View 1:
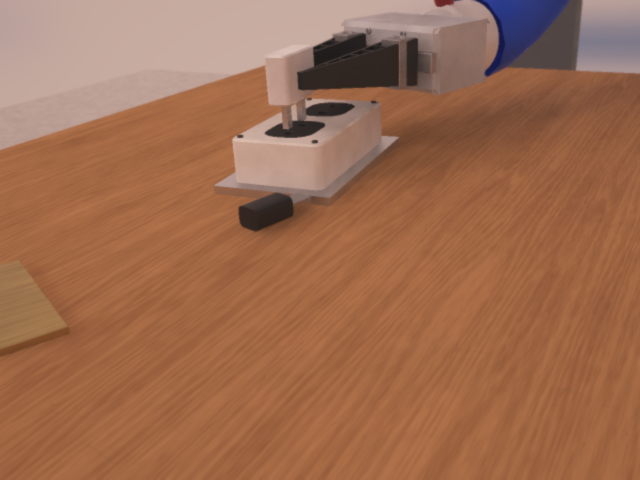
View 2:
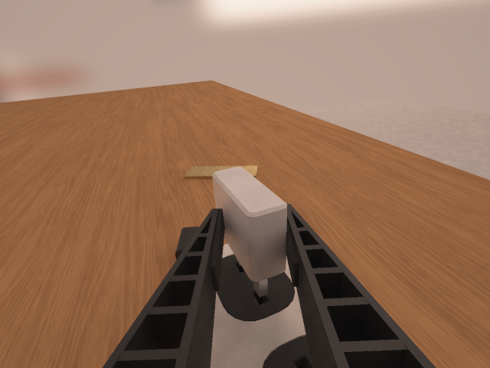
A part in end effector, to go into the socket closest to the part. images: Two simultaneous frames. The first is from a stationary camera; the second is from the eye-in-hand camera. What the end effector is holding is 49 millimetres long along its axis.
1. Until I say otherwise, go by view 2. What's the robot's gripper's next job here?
It's lined up and straight, so push it straight in.
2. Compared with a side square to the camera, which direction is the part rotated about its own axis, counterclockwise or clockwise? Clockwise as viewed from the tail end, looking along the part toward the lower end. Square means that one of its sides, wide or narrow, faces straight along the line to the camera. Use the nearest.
counterclockwise
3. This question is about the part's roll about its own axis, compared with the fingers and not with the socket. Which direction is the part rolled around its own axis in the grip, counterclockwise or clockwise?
counterclockwise
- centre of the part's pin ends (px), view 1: [295, 124]
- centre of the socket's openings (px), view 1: [295, 128]
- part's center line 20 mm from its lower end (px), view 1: [292, 94]
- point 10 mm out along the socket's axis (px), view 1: [294, 114]
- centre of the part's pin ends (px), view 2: [250, 275]
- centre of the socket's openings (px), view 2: [250, 280]
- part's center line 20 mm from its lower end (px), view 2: [248, 242]
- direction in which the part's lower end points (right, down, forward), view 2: [0.07, 0.89, 0.45]
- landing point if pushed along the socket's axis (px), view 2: [250, 279]
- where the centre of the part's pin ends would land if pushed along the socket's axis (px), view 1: [295, 128]
